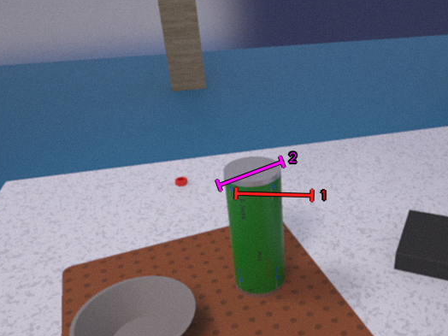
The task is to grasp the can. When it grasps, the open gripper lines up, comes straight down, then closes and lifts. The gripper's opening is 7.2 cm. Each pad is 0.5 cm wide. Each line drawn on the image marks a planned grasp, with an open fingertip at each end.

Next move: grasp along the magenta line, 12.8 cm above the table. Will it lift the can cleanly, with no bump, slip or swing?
Yes.
